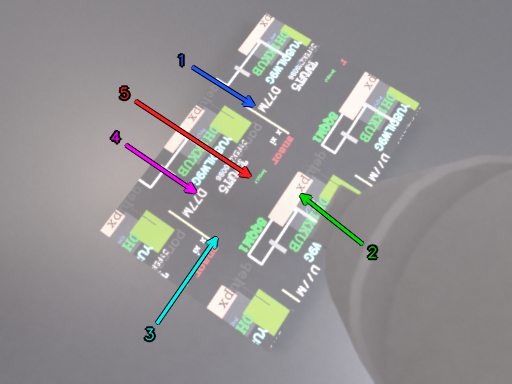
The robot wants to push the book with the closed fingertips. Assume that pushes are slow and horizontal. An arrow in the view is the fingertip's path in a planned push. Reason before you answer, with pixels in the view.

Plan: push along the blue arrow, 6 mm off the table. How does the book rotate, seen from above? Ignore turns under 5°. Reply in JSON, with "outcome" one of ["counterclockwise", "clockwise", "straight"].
Center of mass: (266, 169)
Path: (193, 67) to (252, 104)
Looking along the push, its line passes 42 mm left of the center of mass.
Pushing on the left turns it clockwise.
Answer: {"outcome": "clockwise"}
